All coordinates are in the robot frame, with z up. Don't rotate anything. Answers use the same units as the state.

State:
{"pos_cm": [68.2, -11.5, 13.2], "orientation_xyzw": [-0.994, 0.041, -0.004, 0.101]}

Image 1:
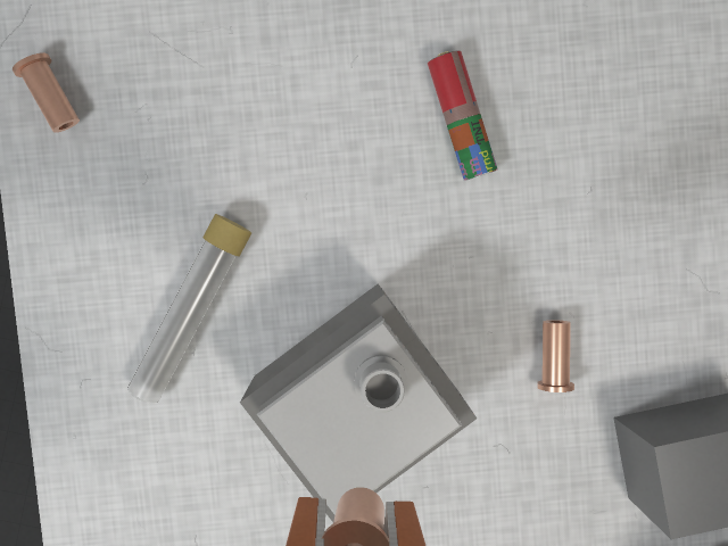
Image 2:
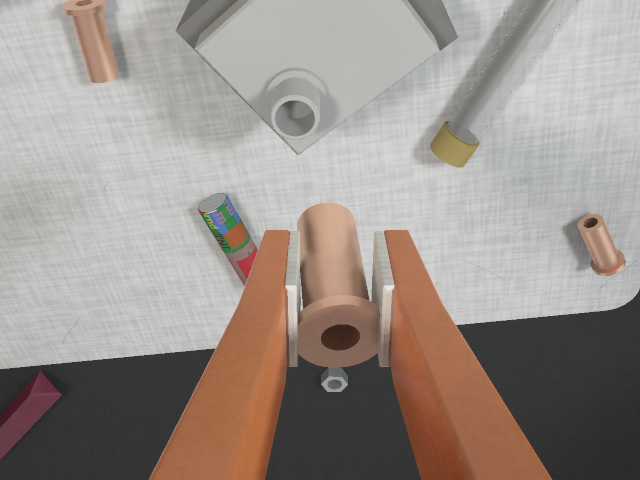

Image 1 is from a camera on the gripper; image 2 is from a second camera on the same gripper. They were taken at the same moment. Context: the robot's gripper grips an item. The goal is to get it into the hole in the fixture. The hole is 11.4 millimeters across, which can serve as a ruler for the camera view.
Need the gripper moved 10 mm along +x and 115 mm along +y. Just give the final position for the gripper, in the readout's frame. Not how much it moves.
[69.2, 0.0, 13.2]
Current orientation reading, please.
[-0.994, 0.041, -0.004, 0.101]
